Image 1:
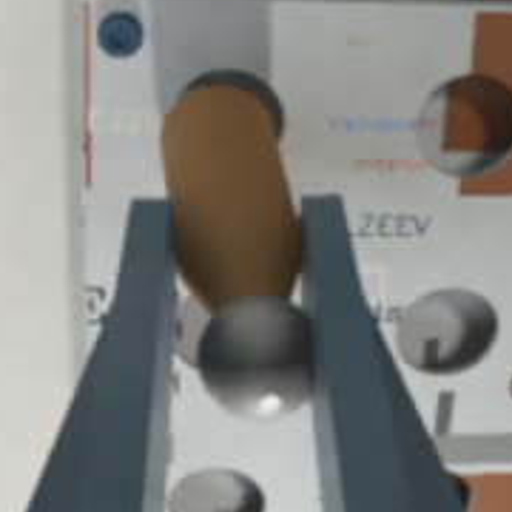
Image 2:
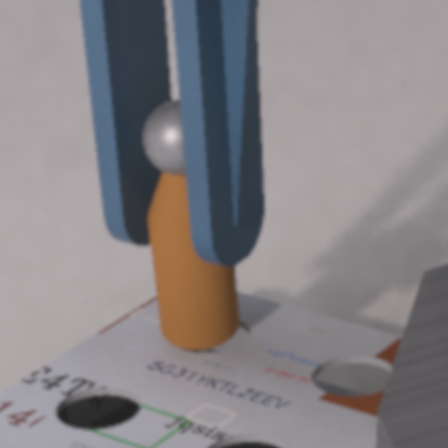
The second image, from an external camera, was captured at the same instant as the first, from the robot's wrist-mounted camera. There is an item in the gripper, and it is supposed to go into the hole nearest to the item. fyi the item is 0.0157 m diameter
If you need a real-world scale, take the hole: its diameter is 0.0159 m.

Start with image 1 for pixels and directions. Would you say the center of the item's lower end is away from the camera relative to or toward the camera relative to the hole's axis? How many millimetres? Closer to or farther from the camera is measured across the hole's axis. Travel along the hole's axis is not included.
Away, 0.9 mm
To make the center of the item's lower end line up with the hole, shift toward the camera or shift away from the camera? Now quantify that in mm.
Toward, 0.9 mm
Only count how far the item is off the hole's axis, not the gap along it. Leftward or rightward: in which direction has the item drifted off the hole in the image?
Leftward
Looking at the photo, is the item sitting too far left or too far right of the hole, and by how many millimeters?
Too far left, 1.6 mm
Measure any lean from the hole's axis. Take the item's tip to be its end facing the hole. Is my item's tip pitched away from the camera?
No.
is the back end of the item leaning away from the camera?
yes
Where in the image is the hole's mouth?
(227, 122)
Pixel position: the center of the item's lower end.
(216, 133)
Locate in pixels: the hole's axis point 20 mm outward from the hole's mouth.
(228, 185)
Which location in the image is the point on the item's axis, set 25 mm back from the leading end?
(238, 246)
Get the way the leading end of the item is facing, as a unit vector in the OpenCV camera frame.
[-0.13, -0.44, 0.89]
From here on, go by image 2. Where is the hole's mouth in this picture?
(210, 333)
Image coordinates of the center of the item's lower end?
(200, 326)
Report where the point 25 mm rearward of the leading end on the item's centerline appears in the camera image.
(189, 224)
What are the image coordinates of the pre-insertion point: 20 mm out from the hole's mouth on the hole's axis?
(203, 241)
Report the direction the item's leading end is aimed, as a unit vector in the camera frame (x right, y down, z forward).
[0.05, 0.81, 0.59]
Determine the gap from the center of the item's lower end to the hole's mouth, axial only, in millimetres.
1.7 mm
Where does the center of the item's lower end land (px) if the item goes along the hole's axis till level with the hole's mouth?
(200, 333)
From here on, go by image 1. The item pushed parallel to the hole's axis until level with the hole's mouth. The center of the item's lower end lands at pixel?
(216, 128)
